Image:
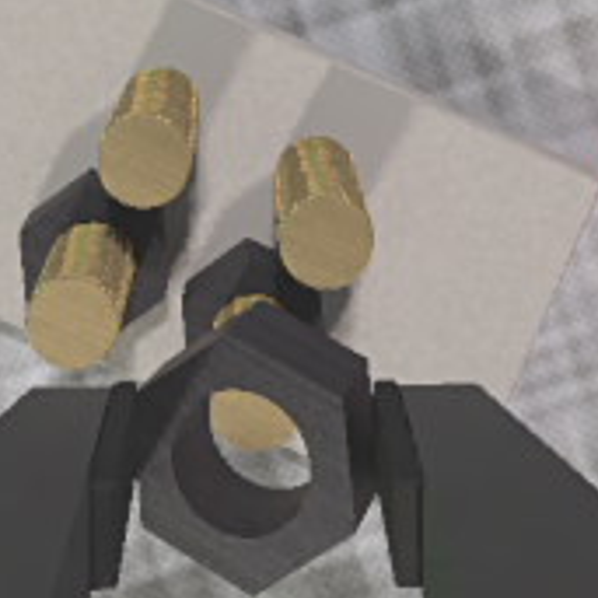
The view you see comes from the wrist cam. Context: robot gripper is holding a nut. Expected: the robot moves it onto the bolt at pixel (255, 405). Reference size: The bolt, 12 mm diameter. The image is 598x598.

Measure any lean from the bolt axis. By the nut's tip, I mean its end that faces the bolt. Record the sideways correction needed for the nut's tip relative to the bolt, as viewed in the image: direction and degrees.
Left, 16.9°
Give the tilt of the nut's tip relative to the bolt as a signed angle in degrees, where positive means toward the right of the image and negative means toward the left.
+16.9°
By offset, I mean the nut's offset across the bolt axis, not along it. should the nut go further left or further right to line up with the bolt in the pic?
further left
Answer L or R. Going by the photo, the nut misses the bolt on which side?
R
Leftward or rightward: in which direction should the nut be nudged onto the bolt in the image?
Leftward
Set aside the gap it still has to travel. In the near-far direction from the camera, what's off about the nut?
It's too near the camera.
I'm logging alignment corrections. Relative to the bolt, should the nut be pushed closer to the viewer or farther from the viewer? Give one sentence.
It should be pushed farther from the viewer.
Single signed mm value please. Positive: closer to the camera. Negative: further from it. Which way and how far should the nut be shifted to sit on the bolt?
-17
